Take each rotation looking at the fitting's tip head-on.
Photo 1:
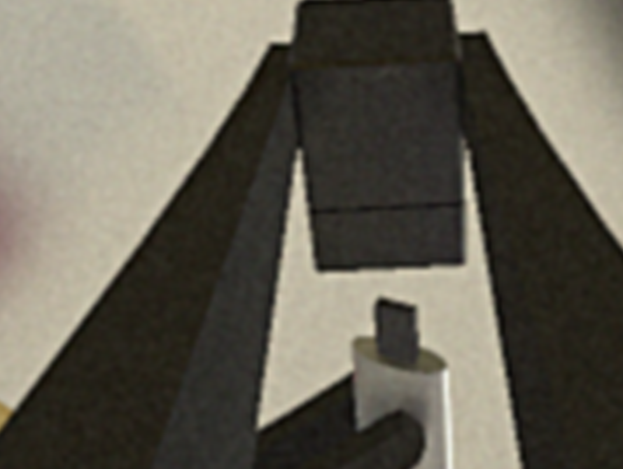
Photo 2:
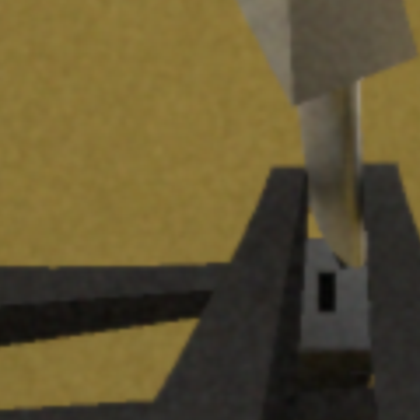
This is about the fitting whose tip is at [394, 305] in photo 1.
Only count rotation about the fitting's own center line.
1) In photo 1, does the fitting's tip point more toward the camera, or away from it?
Toward

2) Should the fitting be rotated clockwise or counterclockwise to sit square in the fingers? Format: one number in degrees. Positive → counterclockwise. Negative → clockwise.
23

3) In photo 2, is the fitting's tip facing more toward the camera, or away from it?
Away

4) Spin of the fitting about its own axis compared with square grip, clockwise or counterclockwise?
Clockwise
